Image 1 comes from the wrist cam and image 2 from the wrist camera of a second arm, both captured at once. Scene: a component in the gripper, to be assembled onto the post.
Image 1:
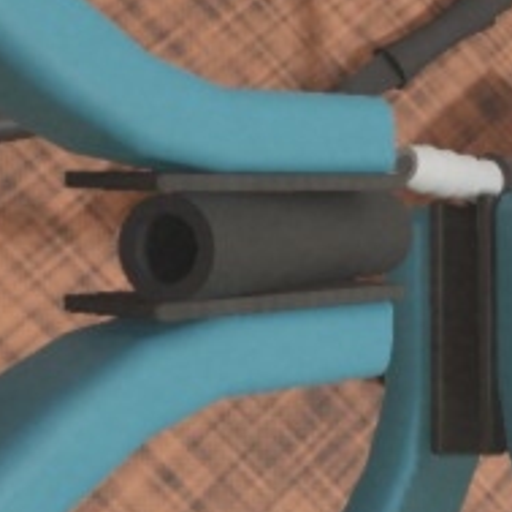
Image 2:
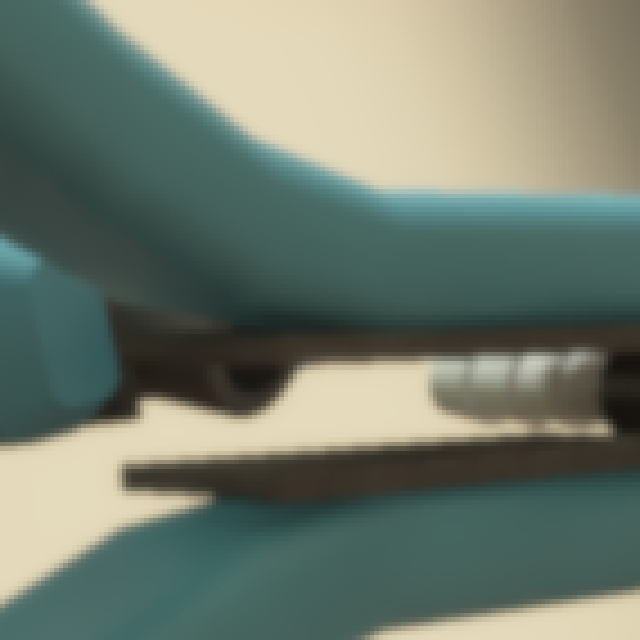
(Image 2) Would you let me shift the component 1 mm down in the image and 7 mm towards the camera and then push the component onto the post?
No. That move goes the wrong way. Tilt the component's back end 9° down in the image and 10° away from the camera, pivoting on its leading end. Shift the component 1 mm down in the image and 7 mm away from the camera. Then push it straight on.
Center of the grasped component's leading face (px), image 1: (375, 230)
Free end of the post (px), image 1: (403, 164)
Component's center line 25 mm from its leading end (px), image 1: (205, 245)
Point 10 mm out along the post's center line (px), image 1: (330, 148)
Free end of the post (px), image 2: (453, 382)
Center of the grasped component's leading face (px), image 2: (258, 348)
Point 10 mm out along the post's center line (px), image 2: (322, 378)
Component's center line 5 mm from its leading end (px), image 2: (182, 331)
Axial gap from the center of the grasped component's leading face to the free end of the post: 7 mm
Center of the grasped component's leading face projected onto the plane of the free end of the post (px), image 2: (347, 350)
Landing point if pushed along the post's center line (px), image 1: (422, 238)

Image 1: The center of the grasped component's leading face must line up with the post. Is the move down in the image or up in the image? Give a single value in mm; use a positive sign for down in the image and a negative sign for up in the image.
-6
